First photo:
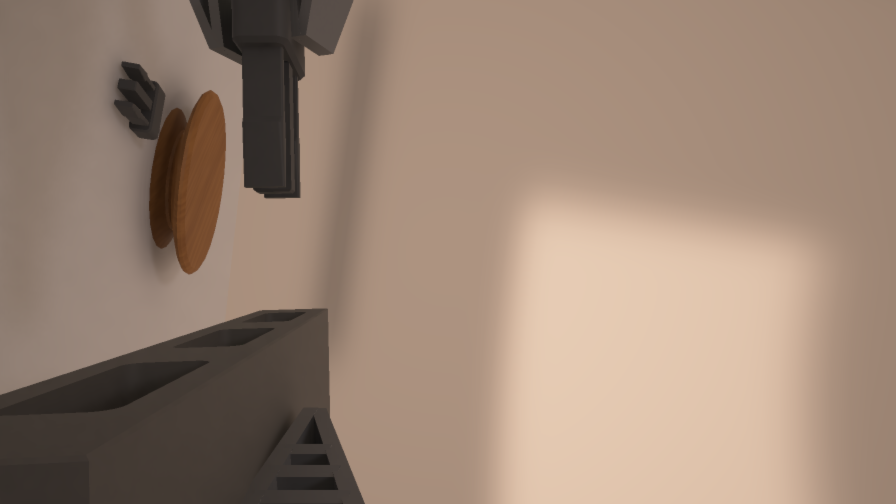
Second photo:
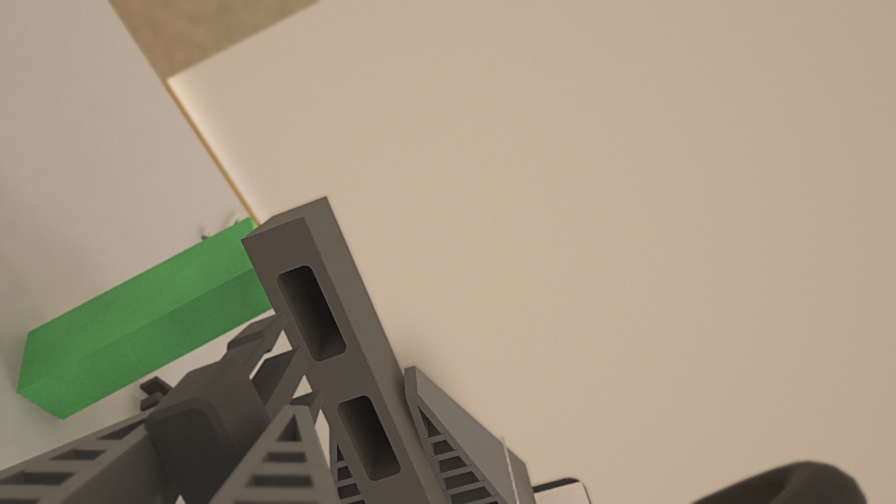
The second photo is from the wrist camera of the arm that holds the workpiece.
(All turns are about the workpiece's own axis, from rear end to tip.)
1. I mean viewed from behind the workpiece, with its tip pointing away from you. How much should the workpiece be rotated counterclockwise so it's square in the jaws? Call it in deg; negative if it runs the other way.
-21.4
